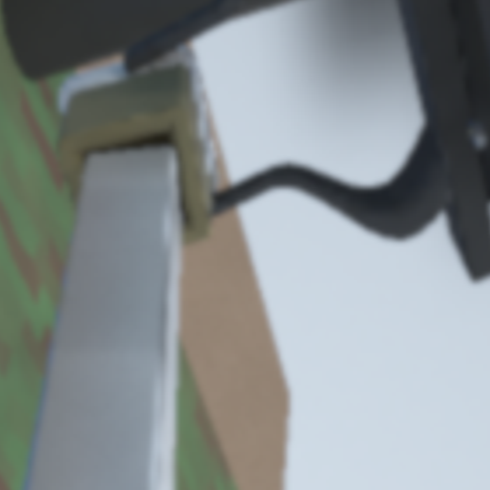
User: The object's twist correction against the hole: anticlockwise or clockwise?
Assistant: The twist correction is anticlockwise.
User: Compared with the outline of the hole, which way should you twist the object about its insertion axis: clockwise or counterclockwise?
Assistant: Twist it counterclockwise.
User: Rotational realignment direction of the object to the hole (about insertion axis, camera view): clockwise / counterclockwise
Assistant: counterclockwise
